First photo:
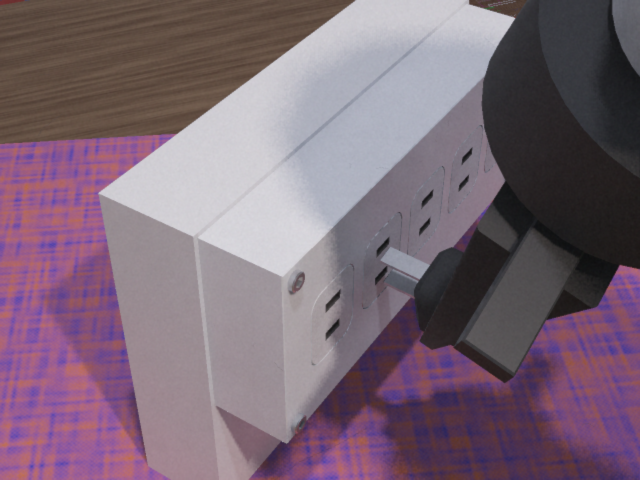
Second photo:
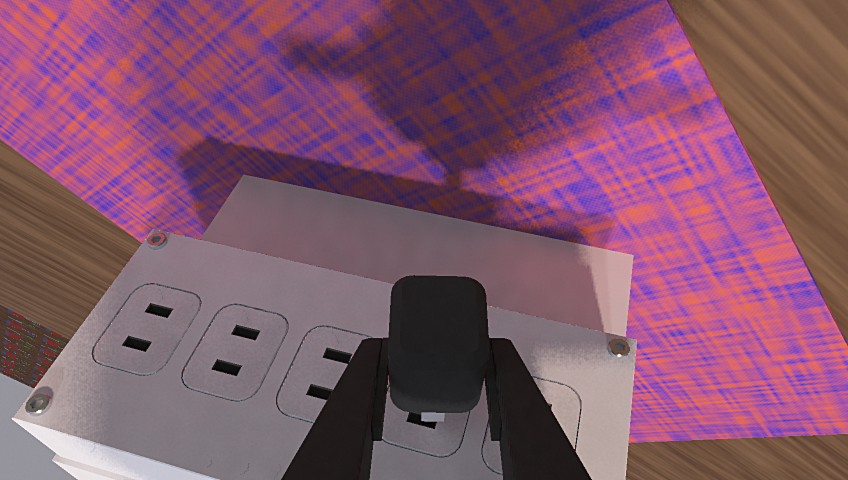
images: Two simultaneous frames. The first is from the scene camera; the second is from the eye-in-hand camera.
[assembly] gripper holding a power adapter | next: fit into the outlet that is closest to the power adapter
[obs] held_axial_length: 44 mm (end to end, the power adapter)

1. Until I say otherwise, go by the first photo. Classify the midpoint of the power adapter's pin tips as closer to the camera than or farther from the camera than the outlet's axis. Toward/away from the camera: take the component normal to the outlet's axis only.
Closer
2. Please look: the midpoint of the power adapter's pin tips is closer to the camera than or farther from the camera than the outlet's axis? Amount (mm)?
1 mm closer
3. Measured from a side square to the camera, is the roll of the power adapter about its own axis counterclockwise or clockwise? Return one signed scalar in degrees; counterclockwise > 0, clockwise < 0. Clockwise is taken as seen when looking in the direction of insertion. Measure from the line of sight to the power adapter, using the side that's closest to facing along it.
-28.0
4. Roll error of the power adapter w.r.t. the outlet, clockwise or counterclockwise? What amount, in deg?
15.5° counterclockwise
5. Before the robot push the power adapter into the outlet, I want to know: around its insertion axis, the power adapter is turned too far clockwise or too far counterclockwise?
Too far counterclockwise
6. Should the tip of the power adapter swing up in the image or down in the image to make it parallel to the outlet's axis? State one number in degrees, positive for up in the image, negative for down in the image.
-2.1
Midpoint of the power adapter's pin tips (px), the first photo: x=386, y=265
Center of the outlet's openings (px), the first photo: x=382, y=261
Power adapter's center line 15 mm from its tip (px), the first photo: x=424, y=283
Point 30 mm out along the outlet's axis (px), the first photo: x=461, y=295
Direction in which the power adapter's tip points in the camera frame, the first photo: [-0.81, -0.39, 0.43]
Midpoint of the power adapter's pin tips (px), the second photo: x=432, y=398
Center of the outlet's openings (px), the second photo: x=428, y=399
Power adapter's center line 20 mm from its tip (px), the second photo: x=435, y=364
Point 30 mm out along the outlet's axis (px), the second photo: x=427, y=348
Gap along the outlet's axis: 2 mm
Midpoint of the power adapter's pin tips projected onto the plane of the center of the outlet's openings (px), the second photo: x=432, y=402
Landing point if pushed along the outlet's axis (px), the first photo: x=380, y=262
